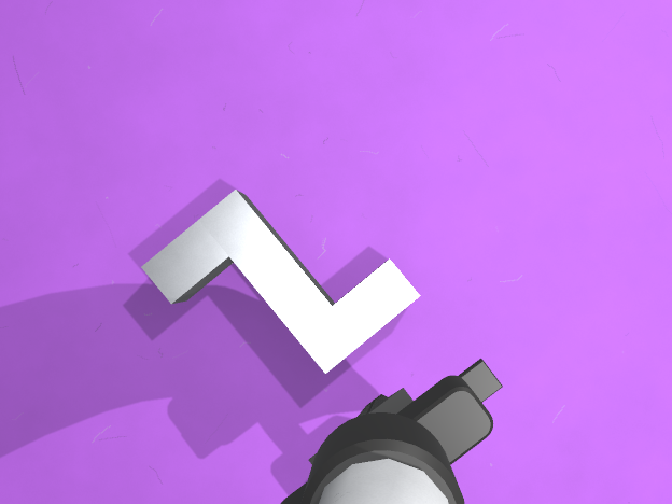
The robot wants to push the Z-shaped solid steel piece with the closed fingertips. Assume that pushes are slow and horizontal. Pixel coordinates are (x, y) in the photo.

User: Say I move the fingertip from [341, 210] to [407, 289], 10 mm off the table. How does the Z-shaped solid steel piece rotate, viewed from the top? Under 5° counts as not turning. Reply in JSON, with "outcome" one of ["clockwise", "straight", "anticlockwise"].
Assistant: {"outcome": "clockwise"}
